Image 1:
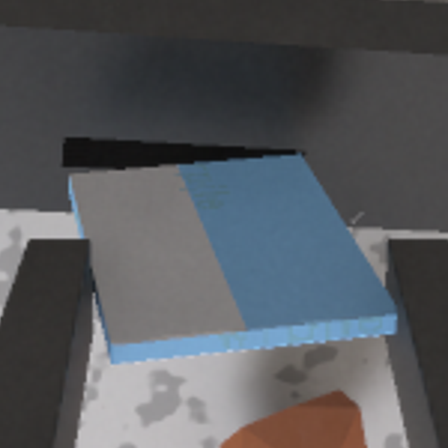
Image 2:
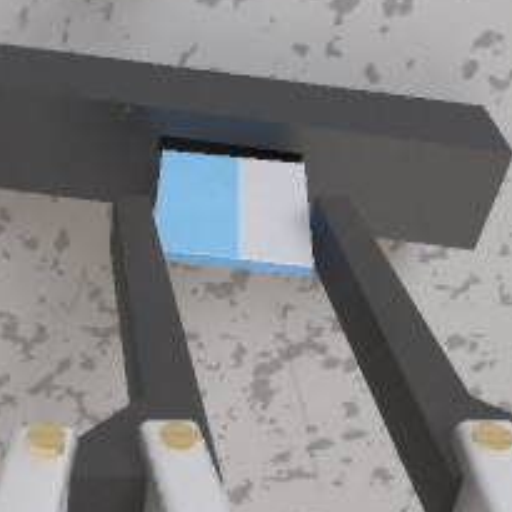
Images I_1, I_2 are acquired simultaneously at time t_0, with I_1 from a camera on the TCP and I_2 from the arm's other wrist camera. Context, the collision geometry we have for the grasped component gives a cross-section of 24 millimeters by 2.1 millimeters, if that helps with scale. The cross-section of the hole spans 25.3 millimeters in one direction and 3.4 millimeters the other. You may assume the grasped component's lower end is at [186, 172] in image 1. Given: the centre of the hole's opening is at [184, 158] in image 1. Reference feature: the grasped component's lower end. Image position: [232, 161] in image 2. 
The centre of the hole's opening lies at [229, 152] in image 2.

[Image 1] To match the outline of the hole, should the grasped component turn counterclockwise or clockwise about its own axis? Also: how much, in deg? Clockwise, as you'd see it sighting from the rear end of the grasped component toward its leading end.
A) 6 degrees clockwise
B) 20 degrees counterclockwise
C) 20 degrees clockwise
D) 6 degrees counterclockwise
A

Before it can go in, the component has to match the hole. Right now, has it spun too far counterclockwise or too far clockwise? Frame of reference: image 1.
counterclockwise

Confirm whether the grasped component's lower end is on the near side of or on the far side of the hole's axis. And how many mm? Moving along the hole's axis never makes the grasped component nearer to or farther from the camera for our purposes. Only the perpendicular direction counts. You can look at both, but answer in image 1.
0.1 mm to the far side

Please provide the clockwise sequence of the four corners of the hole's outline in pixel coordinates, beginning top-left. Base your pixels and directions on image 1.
[63, 136], [306, 150], [302, 179], [61, 166]

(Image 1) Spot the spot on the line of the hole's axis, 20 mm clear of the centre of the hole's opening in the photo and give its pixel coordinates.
[198, 250]

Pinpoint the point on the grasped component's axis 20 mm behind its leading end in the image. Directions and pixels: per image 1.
[227, 267]

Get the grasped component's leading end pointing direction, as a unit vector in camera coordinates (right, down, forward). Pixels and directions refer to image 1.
[-0.20, -0.32, 0.93]

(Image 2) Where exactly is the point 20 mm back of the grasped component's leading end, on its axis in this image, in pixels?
[231, 221]

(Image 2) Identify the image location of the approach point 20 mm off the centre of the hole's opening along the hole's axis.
[243, 212]

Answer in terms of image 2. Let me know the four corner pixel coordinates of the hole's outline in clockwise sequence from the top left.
[159, 135], [303, 153], [298, 170], [156, 151]

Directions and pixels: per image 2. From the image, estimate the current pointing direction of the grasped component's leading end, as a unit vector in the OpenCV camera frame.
[0.20, -0.53, 0.82]

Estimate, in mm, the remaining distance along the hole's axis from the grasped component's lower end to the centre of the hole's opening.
3.3 mm

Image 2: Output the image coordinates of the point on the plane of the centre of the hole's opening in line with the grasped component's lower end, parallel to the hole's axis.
[229, 152]

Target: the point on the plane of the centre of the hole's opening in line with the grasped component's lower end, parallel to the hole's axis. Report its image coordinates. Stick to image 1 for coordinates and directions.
[184, 159]
